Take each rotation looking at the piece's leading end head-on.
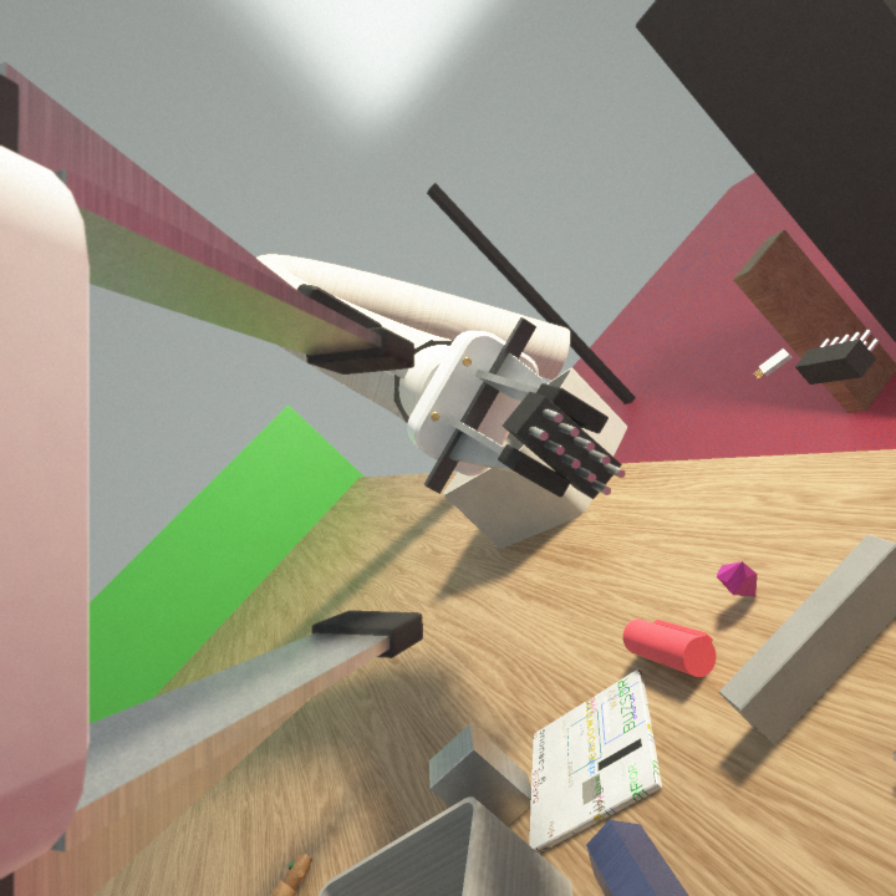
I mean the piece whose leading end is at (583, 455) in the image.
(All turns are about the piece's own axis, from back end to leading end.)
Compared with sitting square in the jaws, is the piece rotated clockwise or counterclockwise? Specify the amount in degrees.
Clockwise, 10°

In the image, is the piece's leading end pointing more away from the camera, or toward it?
Toward
